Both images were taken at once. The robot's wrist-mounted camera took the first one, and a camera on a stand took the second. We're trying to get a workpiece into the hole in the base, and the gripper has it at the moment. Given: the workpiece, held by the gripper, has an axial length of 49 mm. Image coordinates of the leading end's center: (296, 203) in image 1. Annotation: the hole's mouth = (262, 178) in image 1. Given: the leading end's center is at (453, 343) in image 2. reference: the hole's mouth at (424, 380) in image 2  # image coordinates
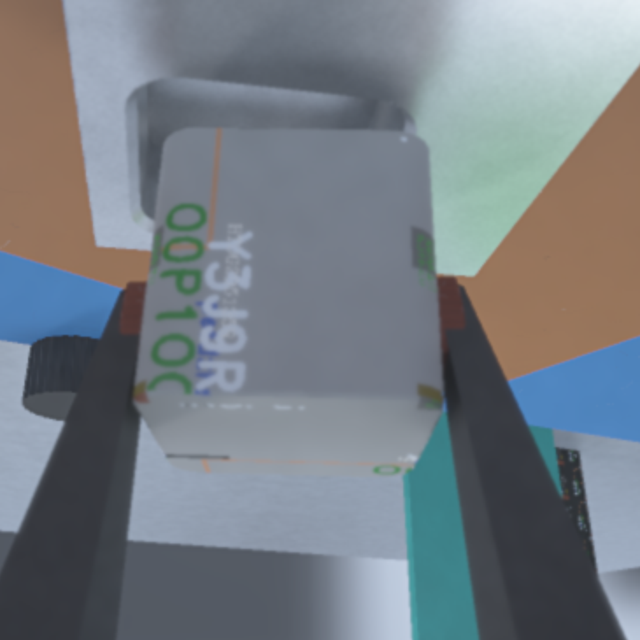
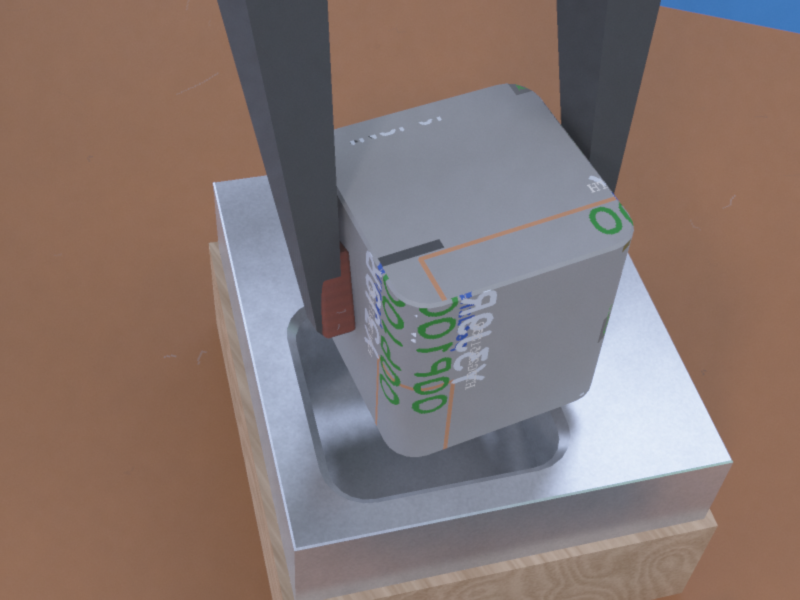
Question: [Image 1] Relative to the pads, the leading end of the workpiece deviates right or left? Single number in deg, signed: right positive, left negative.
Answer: 2.4

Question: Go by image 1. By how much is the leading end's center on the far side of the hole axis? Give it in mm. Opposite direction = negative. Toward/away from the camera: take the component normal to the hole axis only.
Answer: -2.2

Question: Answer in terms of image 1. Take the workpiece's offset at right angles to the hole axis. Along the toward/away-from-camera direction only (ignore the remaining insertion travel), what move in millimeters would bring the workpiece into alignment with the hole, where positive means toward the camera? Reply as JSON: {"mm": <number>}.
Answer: {"mm": -2.2}

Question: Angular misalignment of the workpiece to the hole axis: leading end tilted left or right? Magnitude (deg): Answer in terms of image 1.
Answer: right, 1.4°

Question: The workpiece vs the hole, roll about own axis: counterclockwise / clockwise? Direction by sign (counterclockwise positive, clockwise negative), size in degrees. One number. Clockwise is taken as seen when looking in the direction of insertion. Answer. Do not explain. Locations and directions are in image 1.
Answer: 9.4

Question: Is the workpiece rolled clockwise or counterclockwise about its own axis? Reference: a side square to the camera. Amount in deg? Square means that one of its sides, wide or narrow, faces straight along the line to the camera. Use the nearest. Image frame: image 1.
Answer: counterclockwise, 1.1°

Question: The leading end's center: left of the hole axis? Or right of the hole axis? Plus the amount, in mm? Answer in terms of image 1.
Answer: right, 7.0 mm

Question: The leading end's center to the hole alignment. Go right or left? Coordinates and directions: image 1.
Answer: left

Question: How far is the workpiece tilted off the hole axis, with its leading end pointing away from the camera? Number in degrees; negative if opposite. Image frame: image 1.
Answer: 0.2
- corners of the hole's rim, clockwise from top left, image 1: (134, 80), (417, 111), (354, 249), (140, 231)
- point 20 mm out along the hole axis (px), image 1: (260, 264)
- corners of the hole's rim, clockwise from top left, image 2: (289, 311), (499, 277), (571, 455), (337, 501)
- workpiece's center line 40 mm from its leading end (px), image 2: (467, 216)
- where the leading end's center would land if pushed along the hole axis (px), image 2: (449, 364)
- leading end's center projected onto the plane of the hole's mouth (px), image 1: (296, 172)

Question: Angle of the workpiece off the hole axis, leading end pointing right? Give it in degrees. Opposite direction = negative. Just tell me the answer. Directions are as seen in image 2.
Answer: 1.3
